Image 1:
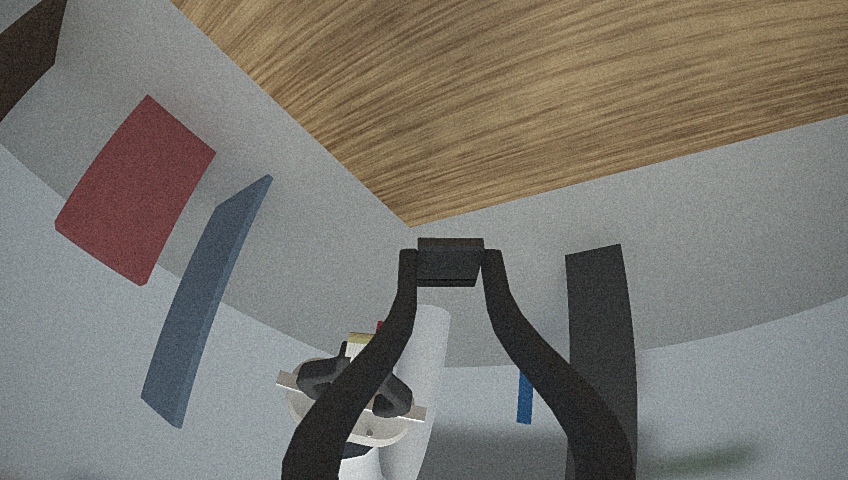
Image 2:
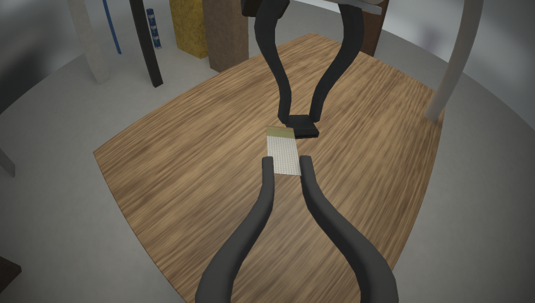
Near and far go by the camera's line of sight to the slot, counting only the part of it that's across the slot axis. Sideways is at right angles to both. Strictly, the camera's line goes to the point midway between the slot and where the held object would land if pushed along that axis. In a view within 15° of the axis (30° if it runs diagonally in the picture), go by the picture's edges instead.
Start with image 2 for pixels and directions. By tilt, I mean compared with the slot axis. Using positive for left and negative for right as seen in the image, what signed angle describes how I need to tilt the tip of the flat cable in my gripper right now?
11°

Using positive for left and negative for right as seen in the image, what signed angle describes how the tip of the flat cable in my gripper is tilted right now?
-11°

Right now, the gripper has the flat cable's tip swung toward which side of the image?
Right

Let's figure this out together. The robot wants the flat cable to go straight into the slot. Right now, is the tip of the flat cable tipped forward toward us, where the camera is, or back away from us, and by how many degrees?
Back away from us, 8 degrees.

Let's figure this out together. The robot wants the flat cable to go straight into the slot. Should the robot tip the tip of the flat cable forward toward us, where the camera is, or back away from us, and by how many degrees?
Forward toward us, 8 degrees.

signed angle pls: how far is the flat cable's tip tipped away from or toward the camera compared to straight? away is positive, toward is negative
+8°

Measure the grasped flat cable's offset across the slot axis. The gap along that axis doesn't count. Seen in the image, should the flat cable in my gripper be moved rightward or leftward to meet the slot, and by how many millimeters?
Rightward, 12.7 mm

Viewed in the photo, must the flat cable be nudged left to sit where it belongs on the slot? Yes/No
No

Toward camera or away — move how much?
29.5 mm away from the camera.

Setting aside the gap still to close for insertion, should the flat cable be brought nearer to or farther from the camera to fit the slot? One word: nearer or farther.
farther

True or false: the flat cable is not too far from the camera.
True

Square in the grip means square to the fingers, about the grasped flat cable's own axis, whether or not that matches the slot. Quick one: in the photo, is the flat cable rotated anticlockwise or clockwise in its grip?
It's rotated clockwise in its grip.
